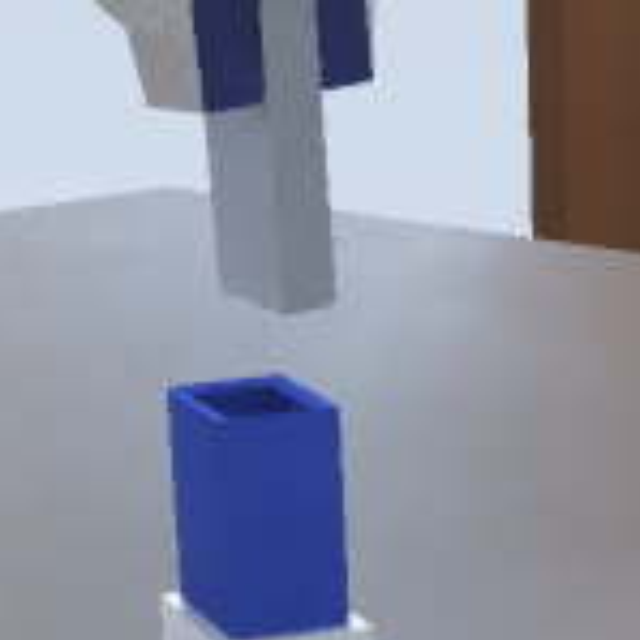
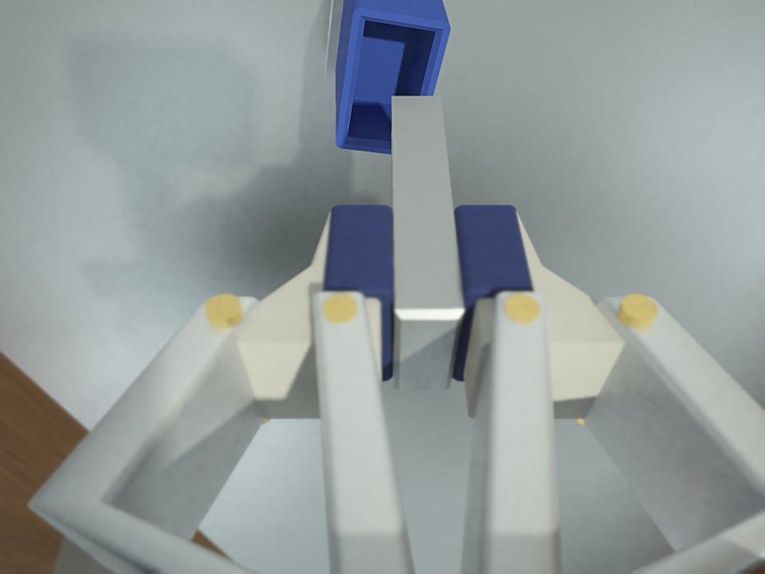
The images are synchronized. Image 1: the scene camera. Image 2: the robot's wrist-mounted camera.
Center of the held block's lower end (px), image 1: (277,300)
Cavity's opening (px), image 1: (251,396)
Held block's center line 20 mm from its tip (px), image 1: (267,173)
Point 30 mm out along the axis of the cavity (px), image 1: (240,208)
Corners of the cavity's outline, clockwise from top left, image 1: (184,387), (270,377), (320,405), (231,416)
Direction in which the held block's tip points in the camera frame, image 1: [0.09, 0.89, 0.44]
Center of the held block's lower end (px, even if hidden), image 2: (414,141)
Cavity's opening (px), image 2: (388,90)
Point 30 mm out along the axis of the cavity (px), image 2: (398,174)
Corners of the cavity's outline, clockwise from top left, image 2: (365,22), (436,34), (408,147), (347,139)
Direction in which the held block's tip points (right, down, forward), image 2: [-0.01, -0.79, 0.61]
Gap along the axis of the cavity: 15.3 mm
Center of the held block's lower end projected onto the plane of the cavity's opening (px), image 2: (407,101)
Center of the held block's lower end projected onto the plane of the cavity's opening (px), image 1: (282,395)
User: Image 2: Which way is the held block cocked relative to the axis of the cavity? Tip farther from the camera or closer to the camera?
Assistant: Closer
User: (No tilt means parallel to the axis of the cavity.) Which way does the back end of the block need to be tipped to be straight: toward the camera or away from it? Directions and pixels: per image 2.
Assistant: The back end needs to be tipped toward the camera.
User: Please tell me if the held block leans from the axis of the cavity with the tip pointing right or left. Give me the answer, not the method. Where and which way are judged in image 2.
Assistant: Right
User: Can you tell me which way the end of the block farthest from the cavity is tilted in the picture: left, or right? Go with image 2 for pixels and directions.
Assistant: Left
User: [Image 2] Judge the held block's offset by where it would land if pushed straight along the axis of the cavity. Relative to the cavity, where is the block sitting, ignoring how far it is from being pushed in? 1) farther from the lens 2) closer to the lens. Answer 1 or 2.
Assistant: 1
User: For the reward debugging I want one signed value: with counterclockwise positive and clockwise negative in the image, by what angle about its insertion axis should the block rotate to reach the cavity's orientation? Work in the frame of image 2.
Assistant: -10.7°
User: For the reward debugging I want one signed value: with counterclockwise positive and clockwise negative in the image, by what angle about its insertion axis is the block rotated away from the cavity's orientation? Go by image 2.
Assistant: 10.7°
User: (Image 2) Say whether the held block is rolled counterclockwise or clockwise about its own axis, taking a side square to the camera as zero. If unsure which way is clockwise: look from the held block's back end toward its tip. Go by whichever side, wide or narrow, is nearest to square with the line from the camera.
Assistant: Clockwise
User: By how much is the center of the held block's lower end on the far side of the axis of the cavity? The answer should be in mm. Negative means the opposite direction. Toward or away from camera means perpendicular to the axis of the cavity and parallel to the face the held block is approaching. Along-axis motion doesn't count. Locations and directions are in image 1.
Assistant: -0.6
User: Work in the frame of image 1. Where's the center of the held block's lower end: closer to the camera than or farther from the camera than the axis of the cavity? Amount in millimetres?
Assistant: 0.6 mm closer
